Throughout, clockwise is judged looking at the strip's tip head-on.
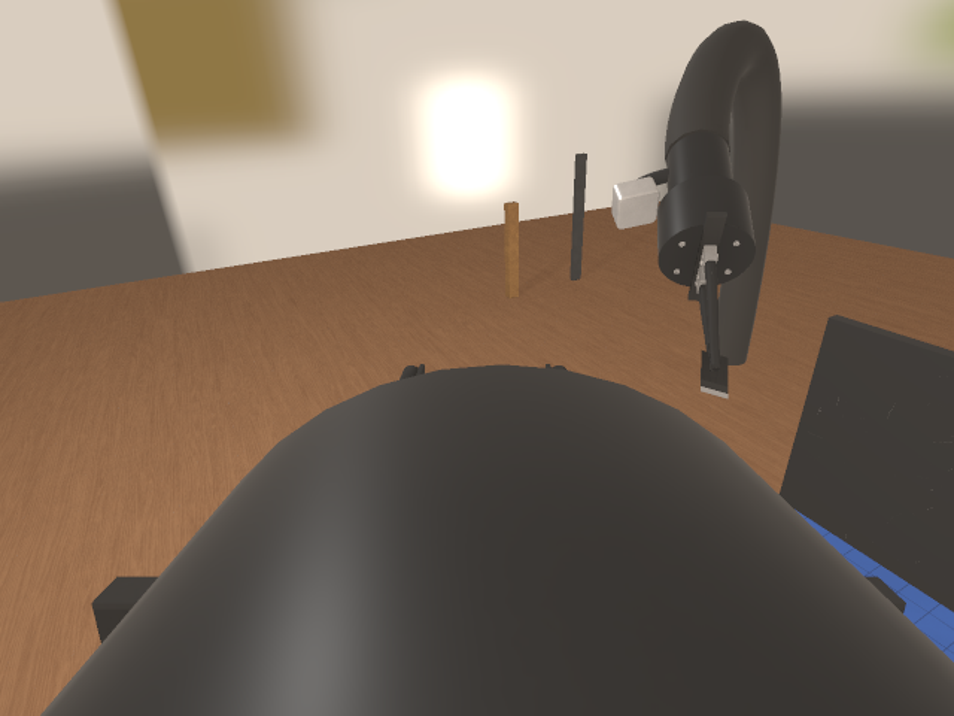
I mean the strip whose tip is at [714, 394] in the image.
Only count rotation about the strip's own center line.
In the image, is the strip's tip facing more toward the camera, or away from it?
Toward
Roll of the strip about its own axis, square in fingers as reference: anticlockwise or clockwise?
Clockwise
